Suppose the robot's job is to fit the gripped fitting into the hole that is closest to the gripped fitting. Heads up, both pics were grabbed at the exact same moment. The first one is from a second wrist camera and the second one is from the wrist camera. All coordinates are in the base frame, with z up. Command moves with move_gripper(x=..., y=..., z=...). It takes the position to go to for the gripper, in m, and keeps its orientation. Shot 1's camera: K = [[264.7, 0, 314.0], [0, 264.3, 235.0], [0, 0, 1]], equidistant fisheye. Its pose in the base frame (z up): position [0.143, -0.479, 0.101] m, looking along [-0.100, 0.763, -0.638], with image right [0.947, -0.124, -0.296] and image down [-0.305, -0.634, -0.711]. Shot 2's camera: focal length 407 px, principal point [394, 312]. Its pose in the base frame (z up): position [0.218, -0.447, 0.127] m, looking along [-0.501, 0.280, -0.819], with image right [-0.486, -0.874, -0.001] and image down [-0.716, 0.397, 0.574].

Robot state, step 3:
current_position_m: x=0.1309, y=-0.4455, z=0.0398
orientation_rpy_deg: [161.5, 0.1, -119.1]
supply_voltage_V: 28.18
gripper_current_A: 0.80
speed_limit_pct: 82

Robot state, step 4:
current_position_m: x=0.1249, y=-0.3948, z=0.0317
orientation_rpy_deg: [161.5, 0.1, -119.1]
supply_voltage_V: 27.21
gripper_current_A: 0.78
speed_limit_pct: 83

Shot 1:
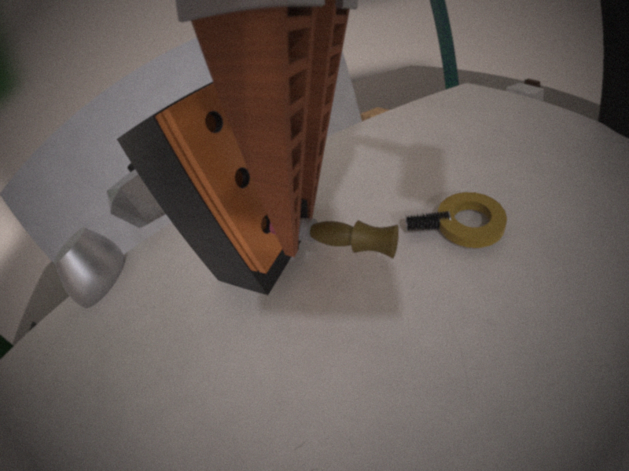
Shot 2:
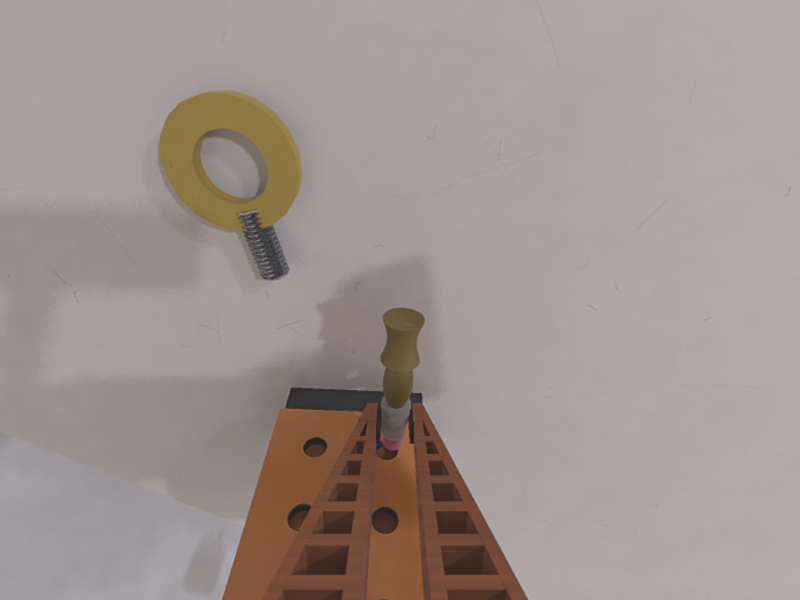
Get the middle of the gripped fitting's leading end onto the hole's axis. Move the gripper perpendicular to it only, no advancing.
move_gripper(x=0.1259, y=-0.3933, z=0.0304)

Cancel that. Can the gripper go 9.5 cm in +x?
move_gripper(x=0.2199, y=-0.3948, z=0.0317)

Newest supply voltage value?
27.21 V
